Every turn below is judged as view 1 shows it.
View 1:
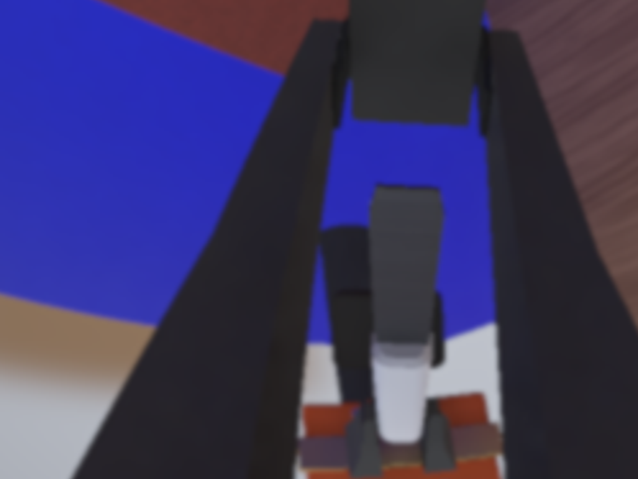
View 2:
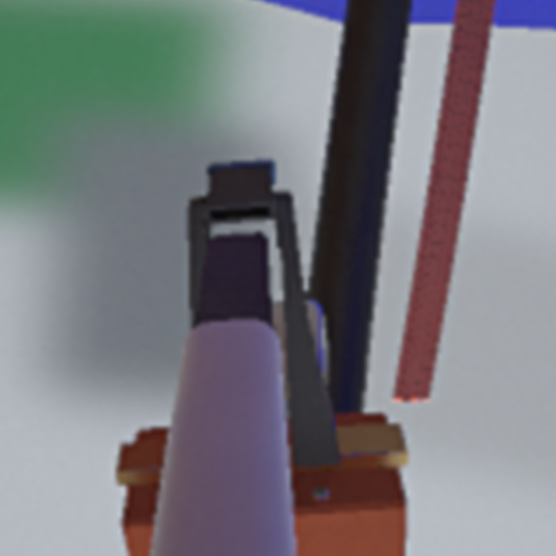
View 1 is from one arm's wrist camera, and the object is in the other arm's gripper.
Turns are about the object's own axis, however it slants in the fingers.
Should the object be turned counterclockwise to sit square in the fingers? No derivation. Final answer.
Yes
